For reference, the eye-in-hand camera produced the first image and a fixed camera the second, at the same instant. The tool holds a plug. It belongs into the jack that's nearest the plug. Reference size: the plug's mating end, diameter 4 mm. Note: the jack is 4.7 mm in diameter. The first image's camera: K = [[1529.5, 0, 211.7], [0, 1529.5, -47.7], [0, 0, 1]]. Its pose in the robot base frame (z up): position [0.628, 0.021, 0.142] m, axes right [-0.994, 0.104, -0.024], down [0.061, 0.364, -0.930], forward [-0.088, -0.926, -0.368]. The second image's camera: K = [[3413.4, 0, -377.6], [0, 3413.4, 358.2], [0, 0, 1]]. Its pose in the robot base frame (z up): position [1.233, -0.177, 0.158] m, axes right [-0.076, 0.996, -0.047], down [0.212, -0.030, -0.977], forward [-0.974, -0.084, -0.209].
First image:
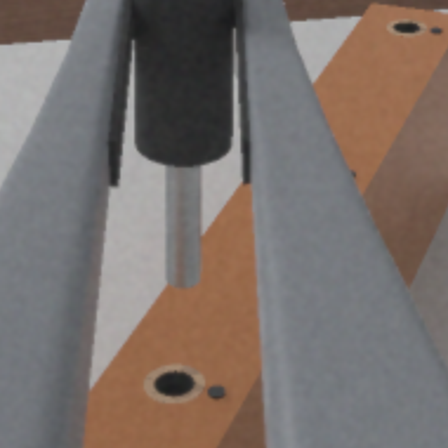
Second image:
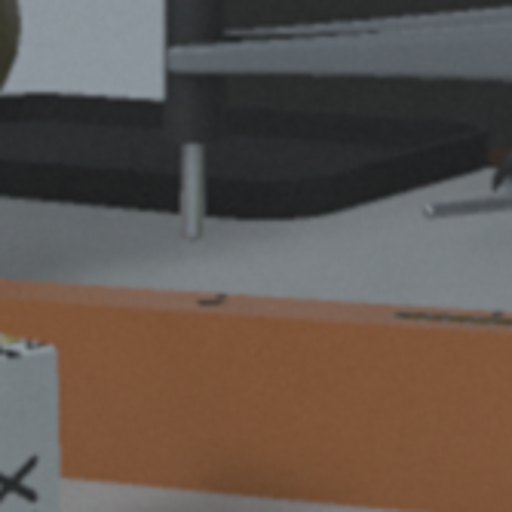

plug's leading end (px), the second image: [192, 238]
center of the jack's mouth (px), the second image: [210, 302]

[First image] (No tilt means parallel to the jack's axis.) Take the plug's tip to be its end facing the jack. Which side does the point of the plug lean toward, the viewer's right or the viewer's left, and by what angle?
The viewer's left, 2°

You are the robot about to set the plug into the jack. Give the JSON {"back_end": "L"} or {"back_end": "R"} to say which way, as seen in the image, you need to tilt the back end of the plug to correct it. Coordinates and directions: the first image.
{"back_end": "L"}
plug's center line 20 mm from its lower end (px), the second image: [193, 128]
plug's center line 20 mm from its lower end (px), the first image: [183, 125]
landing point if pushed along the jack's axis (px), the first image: [186, 367]

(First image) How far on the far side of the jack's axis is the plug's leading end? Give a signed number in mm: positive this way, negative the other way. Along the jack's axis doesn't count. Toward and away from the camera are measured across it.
3.0

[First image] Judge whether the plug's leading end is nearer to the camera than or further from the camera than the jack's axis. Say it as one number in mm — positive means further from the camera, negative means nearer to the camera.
3.0
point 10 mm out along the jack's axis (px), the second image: [209, 248]
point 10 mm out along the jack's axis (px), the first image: [171, 309]

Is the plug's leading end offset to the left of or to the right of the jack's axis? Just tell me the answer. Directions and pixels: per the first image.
right

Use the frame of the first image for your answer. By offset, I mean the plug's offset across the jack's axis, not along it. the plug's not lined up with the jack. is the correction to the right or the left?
to the left
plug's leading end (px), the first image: [183, 282]
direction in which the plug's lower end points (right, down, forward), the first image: [-0.01, 0.92, 0.39]
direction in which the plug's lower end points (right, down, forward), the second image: [0.02, 0.98, 0.18]
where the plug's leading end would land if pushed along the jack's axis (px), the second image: [193, 301]
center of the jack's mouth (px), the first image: [174, 383]

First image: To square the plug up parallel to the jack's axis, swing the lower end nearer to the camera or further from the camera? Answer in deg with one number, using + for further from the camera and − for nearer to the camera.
-1
